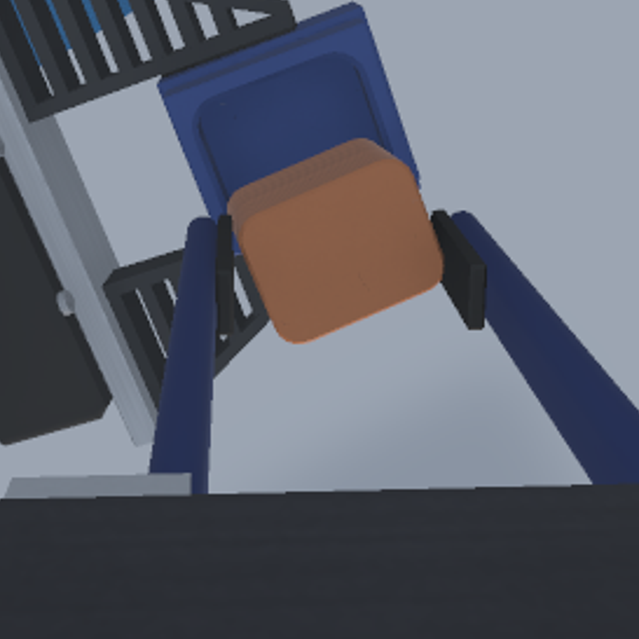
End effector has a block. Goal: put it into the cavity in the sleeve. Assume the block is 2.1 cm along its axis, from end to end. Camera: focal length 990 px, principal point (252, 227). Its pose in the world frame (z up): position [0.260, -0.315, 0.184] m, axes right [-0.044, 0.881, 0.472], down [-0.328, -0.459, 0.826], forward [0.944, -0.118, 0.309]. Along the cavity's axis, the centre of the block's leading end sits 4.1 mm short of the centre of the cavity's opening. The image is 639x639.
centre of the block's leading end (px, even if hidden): (320, 221)
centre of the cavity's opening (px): (293, 144)
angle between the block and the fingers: 5.9 degrees
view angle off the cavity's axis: 11.5 degrees
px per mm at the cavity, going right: 5.7
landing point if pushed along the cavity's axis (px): (318, 215)
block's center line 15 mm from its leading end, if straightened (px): (327, 246)
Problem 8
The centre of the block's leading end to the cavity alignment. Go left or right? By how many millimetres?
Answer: 4.5 mm left
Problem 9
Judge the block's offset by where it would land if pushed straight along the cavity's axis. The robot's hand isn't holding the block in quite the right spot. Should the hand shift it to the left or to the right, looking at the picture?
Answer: It should shift it to the left.
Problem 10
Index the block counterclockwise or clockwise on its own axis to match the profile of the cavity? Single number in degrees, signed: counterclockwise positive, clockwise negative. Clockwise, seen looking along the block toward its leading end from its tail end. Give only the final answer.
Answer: -1.8
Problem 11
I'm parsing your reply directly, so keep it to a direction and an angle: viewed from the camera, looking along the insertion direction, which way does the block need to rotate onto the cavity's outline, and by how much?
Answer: clockwise 1.8°
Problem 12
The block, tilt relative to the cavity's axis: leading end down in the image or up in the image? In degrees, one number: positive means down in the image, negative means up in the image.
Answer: 1.7
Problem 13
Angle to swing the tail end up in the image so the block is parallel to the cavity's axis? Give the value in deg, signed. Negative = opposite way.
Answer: -1.7
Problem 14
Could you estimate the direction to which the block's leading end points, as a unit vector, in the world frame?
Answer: [0.99, -0.10, 0.04]
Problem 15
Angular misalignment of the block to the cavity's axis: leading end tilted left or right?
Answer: left
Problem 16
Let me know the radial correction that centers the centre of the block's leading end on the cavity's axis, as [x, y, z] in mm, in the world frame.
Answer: [0.9, 2.2, -13.6]
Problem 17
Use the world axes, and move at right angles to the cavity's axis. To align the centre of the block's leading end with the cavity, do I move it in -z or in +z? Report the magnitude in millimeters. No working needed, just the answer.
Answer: 13.6 mm -z
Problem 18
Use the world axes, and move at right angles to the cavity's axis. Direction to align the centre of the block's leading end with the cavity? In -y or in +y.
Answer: +y
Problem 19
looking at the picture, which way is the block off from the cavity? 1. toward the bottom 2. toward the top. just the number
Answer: 1
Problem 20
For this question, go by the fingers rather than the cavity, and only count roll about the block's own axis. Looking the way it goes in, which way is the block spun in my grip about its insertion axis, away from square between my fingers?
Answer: Counterclockwise
